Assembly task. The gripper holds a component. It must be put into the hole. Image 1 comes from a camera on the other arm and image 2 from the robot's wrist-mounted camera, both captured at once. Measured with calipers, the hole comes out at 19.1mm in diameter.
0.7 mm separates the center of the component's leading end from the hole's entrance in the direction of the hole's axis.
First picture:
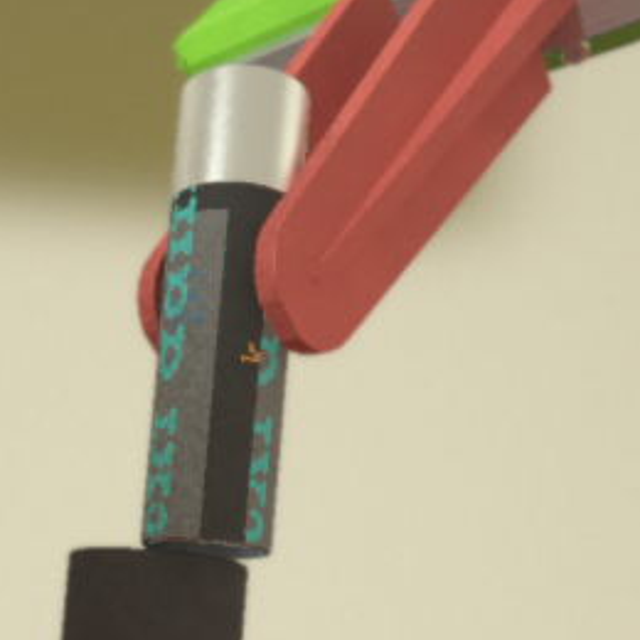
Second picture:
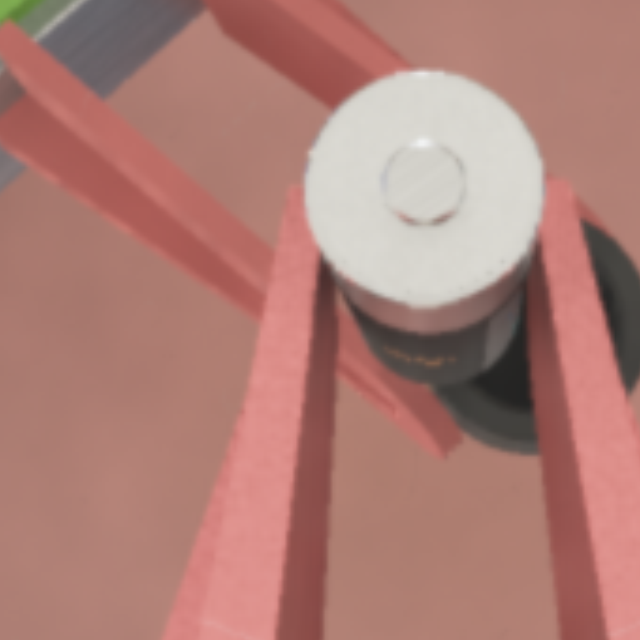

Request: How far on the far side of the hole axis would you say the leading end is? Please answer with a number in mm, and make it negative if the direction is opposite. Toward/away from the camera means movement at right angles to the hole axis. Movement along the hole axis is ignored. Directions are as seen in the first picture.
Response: -9.2
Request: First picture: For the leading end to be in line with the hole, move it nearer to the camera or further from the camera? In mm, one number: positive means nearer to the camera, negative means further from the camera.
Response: -9.2
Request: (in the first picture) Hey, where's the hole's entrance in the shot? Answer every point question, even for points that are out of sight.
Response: (158,559)
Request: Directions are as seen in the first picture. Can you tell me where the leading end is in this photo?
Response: (205,550)
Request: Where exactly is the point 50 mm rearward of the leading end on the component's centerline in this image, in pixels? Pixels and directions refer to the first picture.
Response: (236,200)
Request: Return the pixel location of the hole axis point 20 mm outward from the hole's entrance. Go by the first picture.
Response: (170,425)
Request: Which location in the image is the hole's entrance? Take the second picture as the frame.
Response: (535,322)
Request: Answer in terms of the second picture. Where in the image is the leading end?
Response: (436,304)
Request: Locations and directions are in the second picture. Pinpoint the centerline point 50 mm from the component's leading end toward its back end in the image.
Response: (428,222)
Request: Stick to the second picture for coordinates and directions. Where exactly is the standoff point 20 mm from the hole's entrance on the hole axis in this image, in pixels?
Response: (542,296)
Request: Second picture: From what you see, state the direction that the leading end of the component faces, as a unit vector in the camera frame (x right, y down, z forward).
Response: [0.01, 0.22, 0.97]
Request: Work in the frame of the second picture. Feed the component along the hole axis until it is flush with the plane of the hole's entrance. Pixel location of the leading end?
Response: (437,305)
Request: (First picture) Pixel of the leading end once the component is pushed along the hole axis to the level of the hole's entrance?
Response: (205,556)
